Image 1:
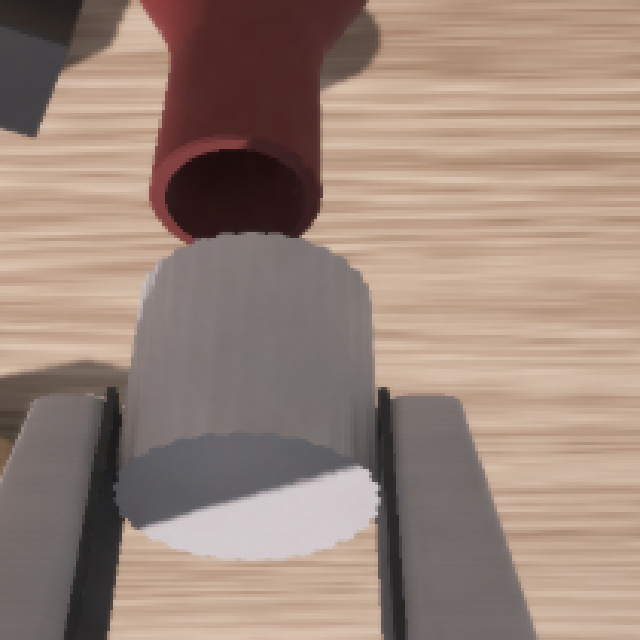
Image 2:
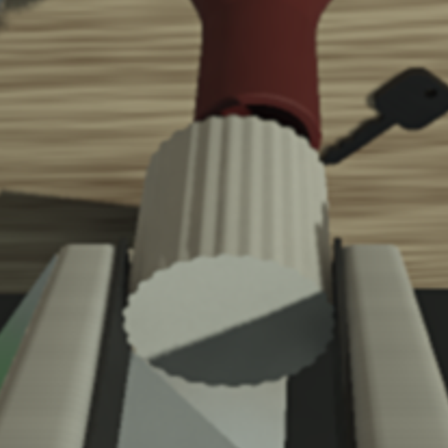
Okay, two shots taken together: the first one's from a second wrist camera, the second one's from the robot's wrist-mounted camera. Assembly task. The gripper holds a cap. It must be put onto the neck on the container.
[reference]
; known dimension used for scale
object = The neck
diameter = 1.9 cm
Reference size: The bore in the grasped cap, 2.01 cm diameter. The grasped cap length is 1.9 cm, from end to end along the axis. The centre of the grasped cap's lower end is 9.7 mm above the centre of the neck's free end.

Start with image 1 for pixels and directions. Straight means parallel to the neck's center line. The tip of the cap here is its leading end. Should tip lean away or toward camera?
away
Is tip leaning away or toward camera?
toward
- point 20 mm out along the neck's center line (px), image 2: (253, 277)
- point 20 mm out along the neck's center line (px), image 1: (223, 371)
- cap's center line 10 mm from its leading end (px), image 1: (251, 399)
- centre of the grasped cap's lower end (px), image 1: (256, 302)
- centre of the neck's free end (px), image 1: (235, 200)
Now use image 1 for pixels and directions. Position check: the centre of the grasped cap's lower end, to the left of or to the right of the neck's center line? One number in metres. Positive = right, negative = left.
0.0028
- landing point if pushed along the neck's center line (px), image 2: (238, 121)
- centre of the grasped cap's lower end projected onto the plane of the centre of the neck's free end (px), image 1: (259, 226)
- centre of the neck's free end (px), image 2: (256, 140)
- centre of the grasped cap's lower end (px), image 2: (235, 181)
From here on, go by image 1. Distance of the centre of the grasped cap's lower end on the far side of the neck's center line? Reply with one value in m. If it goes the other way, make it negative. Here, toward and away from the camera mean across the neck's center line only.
0.0040
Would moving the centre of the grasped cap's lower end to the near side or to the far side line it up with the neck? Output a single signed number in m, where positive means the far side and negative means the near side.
-0.0040
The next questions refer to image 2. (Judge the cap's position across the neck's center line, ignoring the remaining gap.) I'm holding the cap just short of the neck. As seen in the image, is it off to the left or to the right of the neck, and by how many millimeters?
To the left, 2.7 mm
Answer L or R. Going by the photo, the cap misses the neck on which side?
L
